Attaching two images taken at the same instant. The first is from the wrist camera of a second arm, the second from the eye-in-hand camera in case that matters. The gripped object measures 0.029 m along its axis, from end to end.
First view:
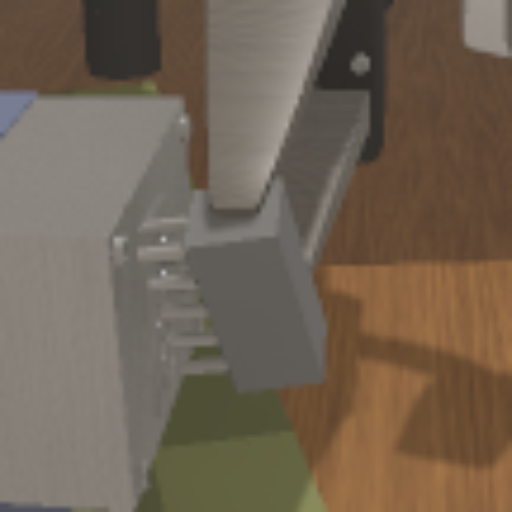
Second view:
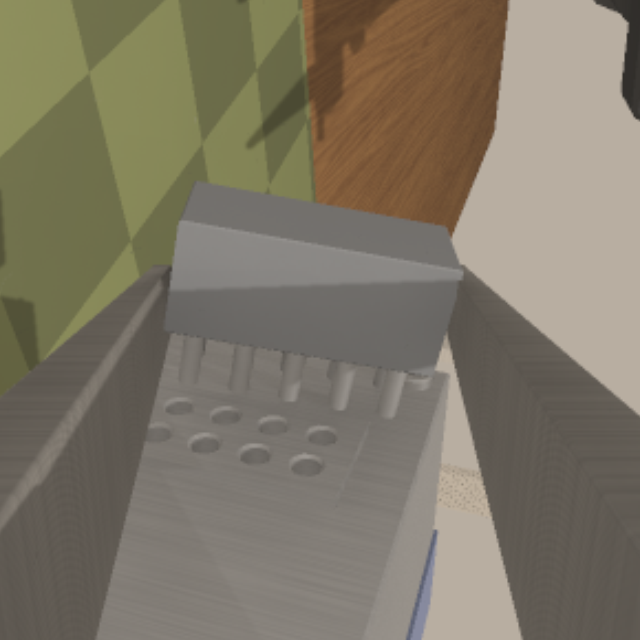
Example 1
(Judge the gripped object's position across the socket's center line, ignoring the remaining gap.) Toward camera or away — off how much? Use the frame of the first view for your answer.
14.3 mm toward the camera.
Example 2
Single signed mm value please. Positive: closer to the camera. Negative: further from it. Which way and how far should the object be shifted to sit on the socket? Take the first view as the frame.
-14.3
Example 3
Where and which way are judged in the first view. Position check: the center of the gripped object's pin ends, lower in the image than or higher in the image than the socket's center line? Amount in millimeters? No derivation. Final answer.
higher, 1.2 mm
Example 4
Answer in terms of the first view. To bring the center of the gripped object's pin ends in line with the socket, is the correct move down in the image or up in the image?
down
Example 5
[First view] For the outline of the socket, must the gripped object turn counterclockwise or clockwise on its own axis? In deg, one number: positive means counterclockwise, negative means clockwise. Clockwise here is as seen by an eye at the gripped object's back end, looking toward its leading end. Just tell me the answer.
-17
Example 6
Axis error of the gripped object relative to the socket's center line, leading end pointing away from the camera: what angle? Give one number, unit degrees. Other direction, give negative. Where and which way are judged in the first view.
5
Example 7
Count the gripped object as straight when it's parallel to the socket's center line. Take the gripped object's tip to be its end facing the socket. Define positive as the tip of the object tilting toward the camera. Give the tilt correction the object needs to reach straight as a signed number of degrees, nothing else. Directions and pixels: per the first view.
5
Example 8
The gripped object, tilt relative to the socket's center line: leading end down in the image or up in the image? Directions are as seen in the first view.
down
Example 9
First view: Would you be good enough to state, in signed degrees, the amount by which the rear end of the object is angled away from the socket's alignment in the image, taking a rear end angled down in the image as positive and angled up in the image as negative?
-8°
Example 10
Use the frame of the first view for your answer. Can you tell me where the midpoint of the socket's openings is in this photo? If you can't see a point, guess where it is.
[163, 306]
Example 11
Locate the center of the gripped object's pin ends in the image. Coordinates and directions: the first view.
[164, 300]
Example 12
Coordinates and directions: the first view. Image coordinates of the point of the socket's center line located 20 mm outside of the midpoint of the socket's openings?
[257, 308]
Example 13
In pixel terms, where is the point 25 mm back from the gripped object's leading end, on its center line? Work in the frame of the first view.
[285, 285]
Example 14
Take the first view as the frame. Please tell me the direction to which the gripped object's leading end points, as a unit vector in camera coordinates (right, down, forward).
[-0.97, 0.18, 0.19]
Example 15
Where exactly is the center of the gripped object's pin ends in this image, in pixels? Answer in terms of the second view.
[288, 382]
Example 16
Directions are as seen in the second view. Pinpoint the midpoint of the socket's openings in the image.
[215, 428]
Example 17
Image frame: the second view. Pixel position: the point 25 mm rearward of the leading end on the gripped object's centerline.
[318, 244]
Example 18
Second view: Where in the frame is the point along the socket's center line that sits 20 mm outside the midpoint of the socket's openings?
[214, 311]
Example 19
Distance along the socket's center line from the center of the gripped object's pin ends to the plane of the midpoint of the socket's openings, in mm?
3.1 mm
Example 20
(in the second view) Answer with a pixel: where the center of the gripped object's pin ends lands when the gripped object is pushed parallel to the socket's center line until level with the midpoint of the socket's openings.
[287, 398]
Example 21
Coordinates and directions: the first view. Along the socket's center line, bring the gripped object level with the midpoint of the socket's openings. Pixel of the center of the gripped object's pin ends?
[149, 300]
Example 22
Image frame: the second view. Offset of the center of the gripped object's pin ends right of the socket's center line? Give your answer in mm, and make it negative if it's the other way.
11.4
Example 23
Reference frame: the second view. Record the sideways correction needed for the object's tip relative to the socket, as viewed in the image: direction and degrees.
Right, 9°
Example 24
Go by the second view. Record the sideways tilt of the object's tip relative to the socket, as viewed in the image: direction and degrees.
Left, 9°
